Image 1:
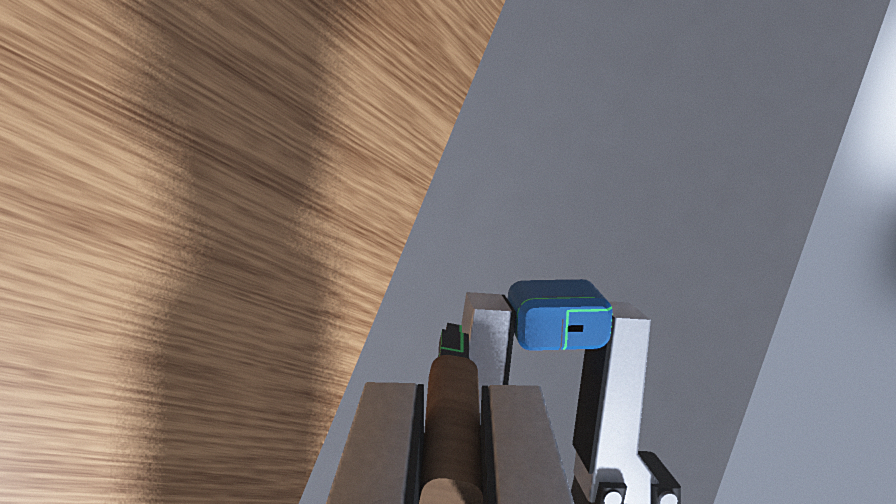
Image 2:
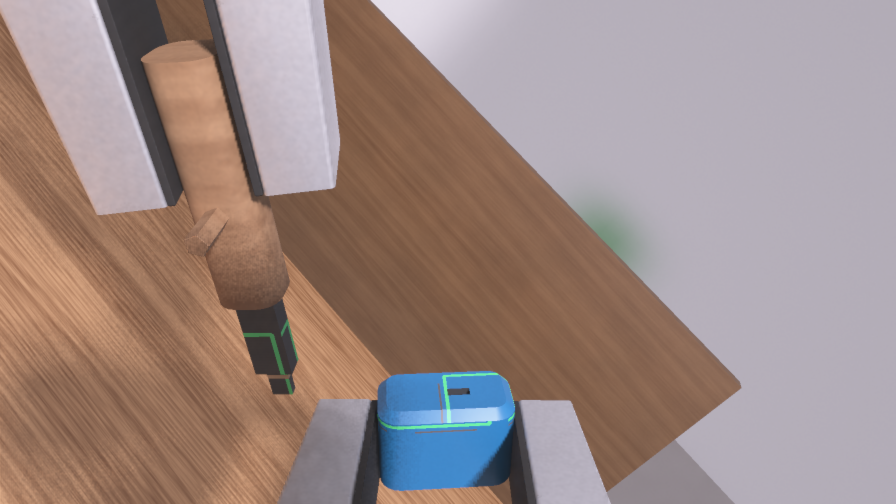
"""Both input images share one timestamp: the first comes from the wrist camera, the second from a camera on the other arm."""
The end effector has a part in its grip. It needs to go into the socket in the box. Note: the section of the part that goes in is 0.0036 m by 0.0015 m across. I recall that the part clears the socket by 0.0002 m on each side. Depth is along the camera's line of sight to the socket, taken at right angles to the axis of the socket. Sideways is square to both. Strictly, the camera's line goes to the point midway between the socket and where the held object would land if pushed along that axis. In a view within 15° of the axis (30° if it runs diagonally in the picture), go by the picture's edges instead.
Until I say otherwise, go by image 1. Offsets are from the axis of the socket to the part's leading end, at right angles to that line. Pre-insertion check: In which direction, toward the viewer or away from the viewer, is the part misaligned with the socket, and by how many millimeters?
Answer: Toward the viewer, 14 mm
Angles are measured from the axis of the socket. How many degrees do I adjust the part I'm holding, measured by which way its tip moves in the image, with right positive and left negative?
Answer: -8°
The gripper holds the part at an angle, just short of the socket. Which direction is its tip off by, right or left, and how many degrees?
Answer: Right, 8 degrees
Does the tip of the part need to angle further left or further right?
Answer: Further left
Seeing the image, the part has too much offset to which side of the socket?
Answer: The left
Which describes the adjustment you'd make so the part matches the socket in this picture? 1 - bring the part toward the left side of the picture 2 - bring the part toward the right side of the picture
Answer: 2
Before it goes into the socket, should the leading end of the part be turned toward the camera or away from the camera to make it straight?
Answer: away
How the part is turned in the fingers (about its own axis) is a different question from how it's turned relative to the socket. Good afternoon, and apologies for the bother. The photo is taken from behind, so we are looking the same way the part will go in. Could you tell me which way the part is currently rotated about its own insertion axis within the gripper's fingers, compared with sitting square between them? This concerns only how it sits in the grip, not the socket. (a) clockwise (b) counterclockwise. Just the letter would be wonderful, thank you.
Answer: a
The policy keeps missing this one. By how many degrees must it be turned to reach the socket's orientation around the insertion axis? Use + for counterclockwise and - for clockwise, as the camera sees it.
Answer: 11°
